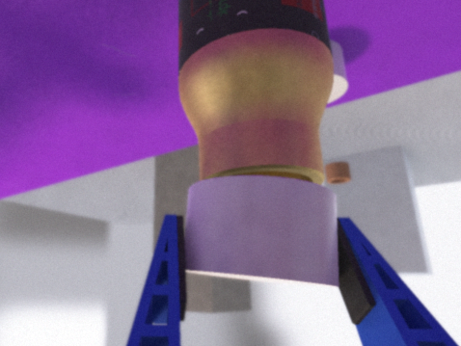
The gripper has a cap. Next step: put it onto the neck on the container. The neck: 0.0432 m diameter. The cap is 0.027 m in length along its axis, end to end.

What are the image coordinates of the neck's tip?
[259, 186]
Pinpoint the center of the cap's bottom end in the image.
[258, 195]
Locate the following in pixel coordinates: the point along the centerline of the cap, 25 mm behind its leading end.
[255, 272]
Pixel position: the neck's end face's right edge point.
[322, 183]
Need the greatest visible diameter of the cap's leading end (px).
147 px
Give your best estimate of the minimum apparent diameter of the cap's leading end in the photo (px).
34 px
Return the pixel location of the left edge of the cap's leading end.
[190, 192]
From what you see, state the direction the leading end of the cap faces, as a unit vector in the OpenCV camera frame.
[0.11, -0.95, 0.28]
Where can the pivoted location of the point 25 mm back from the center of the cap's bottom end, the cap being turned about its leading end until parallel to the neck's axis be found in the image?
[264, 273]
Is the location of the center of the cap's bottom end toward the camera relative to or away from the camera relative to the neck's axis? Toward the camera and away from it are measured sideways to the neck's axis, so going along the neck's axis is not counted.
toward
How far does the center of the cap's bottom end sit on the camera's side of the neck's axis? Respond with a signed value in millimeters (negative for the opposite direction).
+8.9
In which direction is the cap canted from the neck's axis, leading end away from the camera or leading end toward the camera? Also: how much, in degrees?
0°
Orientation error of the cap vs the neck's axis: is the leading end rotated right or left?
right
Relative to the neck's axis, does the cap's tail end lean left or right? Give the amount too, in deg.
left, 6°
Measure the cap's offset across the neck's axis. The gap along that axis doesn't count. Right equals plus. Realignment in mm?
0.7 mm
